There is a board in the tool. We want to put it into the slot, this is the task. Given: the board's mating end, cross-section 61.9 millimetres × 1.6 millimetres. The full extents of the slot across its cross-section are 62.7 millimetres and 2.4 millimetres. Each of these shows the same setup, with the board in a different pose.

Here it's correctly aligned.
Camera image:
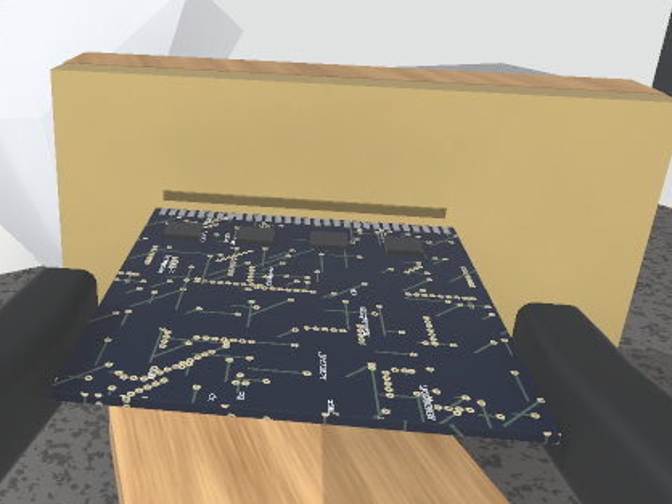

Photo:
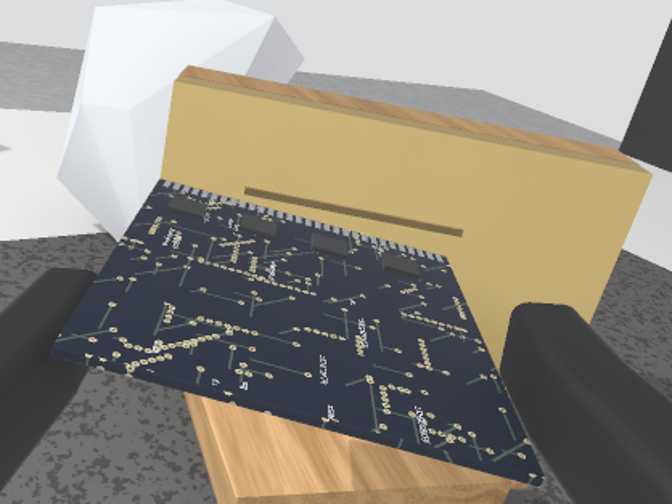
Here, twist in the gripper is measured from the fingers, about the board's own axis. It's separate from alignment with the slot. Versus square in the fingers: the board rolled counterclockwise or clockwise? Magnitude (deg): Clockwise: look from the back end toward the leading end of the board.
Clockwise, 12 deg
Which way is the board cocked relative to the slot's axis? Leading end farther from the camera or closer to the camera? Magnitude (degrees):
0 deg
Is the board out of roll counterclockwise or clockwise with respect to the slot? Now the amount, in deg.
Clockwise, 4 deg
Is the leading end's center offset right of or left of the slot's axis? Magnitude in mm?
Left, 12.3 mm
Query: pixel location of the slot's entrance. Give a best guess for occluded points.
[353, 212]
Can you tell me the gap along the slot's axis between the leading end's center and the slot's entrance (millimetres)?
51.8 mm

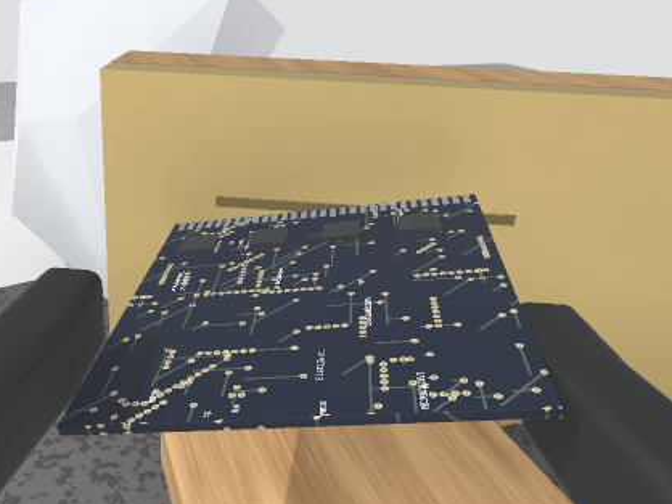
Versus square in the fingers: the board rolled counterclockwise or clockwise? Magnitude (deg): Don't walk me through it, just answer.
Counterclockwise, 12 deg
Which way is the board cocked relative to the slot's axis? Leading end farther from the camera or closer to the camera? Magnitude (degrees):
Closer, 2 deg
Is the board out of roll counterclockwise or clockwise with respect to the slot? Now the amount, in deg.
Counterclockwise, 12 deg
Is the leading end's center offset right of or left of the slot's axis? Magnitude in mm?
Left, 9.1 mm
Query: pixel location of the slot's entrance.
[363, 210]
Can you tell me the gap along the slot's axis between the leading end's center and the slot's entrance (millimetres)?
3.7 mm

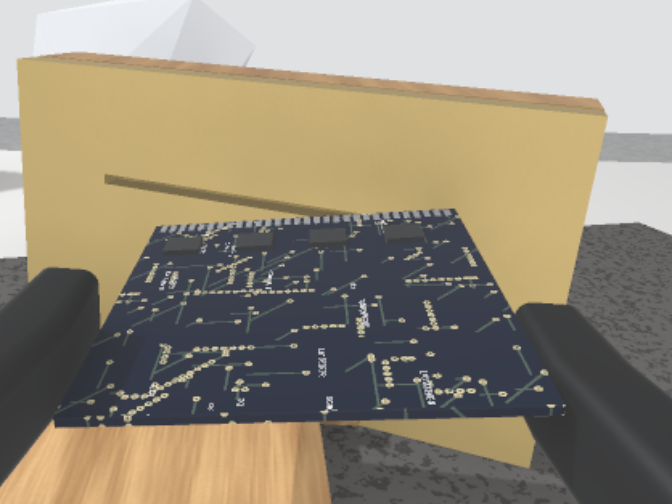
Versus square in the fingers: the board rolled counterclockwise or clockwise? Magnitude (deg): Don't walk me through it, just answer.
Counterclockwise, 8 deg
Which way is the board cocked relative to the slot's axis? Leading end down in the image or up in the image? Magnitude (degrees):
Up, 4 deg
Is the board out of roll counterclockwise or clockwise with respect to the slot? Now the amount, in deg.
Counterclockwise, 8 deg
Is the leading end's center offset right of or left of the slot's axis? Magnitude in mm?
Right, 21.5 mm
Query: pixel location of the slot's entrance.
[223, 197]
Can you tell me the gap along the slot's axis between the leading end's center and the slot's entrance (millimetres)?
8.6 mm

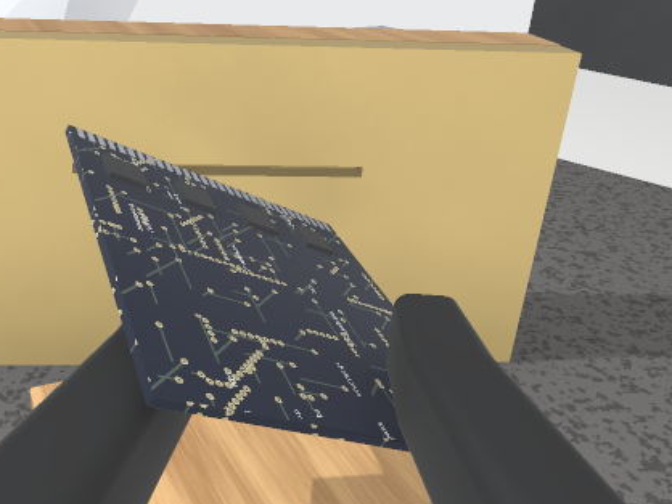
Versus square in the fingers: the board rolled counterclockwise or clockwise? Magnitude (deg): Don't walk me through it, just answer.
Clockwise, 30 deg
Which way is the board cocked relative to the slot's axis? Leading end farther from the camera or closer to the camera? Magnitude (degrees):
Closer, 11 deg
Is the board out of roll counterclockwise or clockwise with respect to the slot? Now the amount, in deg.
Clockwise, 27 deg
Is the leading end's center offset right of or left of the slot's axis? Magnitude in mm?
Left, 1.9 mm
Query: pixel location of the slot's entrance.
[219, 170]
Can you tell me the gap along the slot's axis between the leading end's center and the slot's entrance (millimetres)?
12.1 mm

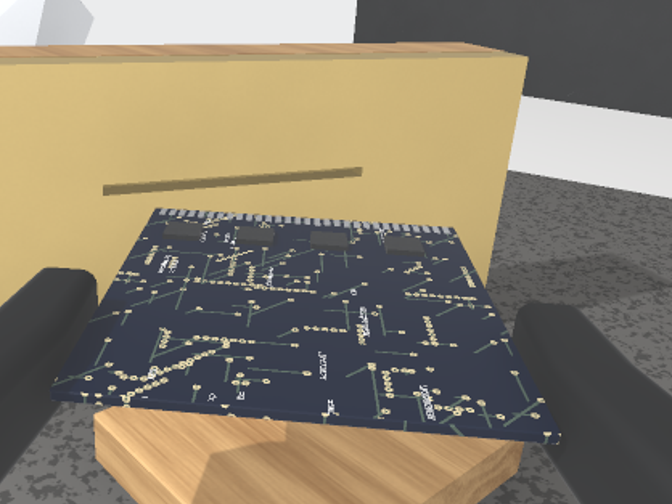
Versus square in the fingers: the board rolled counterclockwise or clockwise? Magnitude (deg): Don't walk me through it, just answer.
0 deg
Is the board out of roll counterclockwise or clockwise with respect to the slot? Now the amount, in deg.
0 deg
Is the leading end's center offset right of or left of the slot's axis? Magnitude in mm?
Right, 6.6 mm
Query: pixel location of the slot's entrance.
[240, 180]
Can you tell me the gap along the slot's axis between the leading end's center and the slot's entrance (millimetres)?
19.6 mm

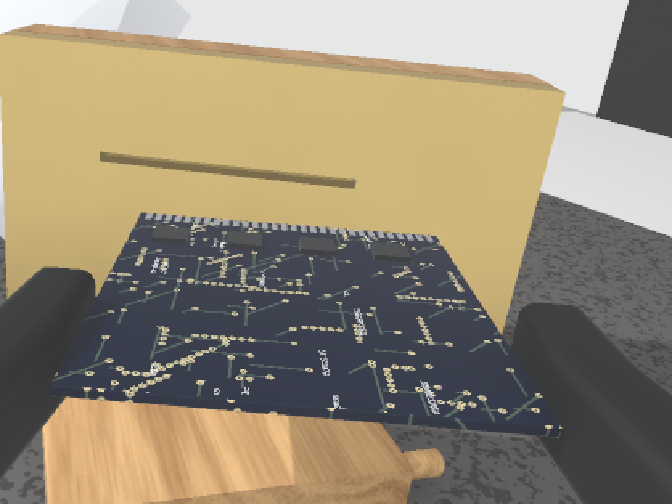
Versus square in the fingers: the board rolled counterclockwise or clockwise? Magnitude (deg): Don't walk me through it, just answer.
Clockwise, 2 deg
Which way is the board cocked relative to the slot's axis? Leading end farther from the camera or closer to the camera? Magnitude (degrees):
Farther, 2 deg
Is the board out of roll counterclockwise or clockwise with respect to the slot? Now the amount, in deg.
Counterclockwise, 1 deg
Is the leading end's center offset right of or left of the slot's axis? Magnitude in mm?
Right, 15.6 mm
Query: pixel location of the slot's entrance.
[226, 170]
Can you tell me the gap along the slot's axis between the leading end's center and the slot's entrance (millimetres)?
26.4 mm

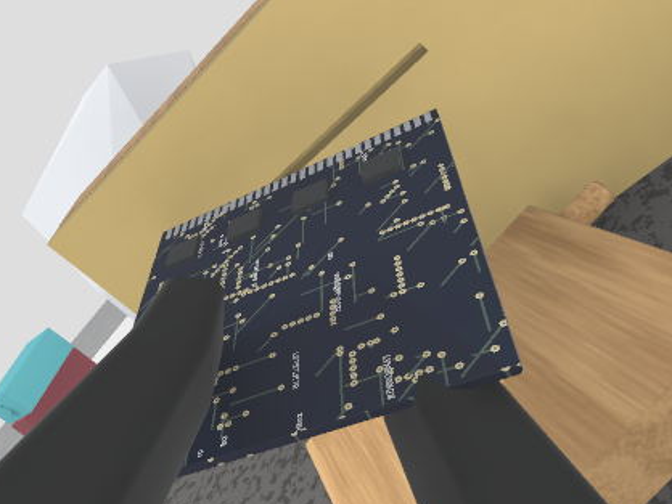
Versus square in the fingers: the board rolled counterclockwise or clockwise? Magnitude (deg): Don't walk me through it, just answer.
Counterclockwise, 31 deg
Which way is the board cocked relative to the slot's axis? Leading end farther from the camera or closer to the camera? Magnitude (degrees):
Closer, 6 deg
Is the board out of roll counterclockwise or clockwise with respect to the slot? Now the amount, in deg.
Clockwise, 18 deg
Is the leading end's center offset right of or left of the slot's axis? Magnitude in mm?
Left, 2.6 mm
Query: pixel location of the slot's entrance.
[304, 158]
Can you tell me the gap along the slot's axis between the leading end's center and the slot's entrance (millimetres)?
3.5 mm
